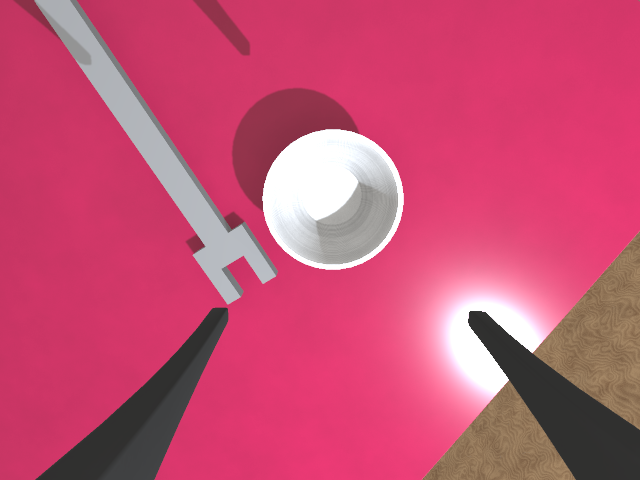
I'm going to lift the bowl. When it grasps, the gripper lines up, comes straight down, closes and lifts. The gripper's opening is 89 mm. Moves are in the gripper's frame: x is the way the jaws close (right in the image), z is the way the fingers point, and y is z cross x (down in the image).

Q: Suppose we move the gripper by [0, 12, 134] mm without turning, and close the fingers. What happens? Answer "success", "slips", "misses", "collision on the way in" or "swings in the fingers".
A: slips

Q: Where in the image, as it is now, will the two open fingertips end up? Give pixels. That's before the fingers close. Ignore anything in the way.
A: [273, 251] and [399, 253]

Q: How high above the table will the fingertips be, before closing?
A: 26 mm

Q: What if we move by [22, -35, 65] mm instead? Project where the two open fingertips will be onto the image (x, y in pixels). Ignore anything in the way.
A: [297, 198] and [472, 200]

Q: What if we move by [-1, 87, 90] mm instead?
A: [265, 382] and [404, 384]

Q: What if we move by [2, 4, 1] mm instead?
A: [234, 323] and [471, 326]

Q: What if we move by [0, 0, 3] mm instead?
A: [230, 311] and [465, 314]

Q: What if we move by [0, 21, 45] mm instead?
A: [251, 316] and [431, 319]

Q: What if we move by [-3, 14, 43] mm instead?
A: [243, 304] and [427, 307]

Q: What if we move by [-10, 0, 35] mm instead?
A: [224, 282] and [418, 284]
